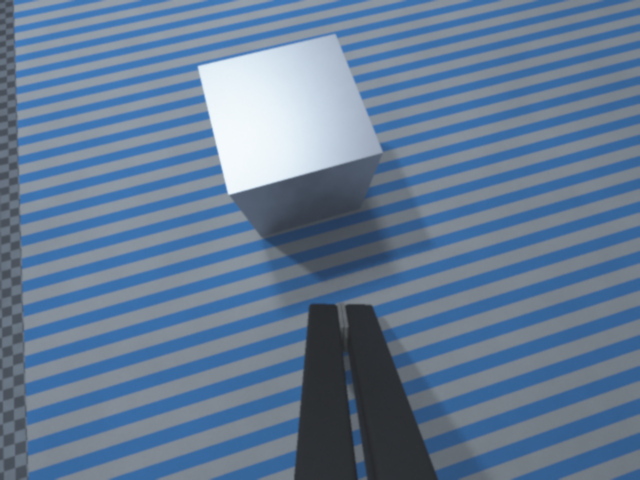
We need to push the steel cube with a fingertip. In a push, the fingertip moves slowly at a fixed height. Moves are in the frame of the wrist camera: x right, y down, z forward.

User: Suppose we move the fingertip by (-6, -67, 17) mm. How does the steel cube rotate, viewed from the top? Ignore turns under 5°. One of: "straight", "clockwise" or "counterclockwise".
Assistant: counterclockwise

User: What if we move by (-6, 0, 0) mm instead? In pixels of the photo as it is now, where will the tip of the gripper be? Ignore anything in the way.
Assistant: (327, 313)

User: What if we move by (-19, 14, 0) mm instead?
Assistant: (299, 344)

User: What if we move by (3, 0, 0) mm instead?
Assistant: (346, 313)

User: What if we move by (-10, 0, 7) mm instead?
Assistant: (319, 310)

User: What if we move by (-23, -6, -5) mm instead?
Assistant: (290, 304)
